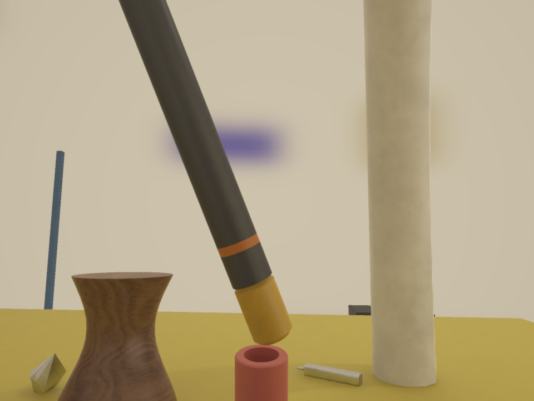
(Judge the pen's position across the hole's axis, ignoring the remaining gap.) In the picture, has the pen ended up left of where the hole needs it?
No

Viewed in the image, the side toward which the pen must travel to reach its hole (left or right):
Left

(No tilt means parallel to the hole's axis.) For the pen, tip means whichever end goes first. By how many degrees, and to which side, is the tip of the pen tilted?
21° to the right

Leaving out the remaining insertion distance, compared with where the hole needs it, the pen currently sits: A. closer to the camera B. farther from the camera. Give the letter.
A

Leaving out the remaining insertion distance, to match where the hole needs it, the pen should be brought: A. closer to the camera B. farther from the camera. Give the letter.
B

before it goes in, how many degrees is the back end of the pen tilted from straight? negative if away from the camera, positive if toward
+2°
